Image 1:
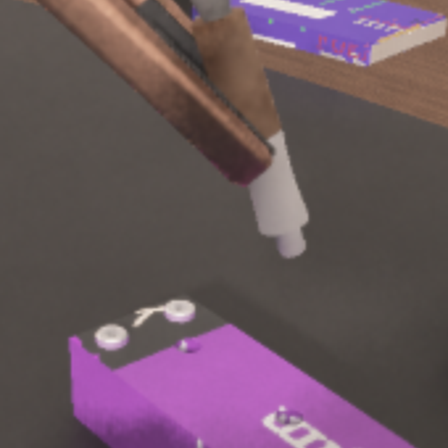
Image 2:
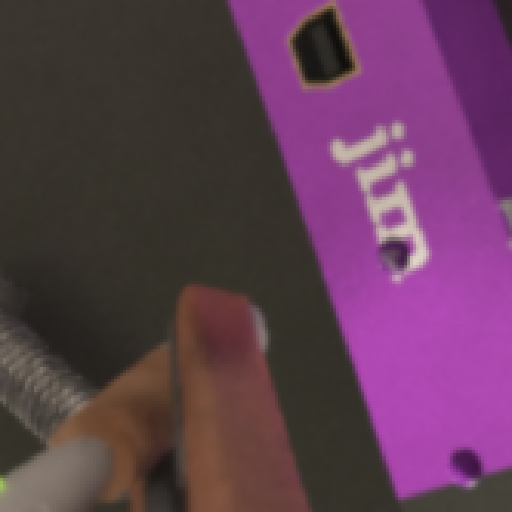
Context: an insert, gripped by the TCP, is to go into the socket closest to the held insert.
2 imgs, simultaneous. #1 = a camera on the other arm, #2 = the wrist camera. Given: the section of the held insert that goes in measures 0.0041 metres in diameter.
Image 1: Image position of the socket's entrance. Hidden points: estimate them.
(289, 417)
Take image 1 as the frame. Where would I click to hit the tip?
(293, 251)
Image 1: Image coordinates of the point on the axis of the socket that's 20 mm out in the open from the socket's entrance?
(299, 312)
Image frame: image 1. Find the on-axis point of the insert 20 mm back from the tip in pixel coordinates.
(255, 132)
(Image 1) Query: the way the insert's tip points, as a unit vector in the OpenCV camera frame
[0.28, 0.77, 0.58]
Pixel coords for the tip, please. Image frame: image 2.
(247, 320)
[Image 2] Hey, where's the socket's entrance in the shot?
(394, 255)
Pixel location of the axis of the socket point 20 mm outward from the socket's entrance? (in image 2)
(294, 277)
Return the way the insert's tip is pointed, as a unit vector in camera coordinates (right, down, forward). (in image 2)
[0.41, -0.20, 0.89]
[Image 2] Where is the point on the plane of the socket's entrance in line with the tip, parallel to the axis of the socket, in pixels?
(397, 284)
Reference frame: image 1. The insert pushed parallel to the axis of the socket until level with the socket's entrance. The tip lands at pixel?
(279, 405)
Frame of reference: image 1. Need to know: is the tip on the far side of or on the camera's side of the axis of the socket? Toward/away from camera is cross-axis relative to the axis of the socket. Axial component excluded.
far side
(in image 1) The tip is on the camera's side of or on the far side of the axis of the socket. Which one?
far side
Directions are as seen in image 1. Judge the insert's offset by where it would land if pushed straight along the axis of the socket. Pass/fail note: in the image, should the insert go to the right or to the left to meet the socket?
To the right
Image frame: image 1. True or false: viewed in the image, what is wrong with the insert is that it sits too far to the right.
False
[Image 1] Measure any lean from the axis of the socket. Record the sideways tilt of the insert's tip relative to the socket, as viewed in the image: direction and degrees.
Right, 20°
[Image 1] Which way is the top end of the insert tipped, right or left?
It's tipped left.
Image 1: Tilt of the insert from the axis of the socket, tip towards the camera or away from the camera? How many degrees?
0°
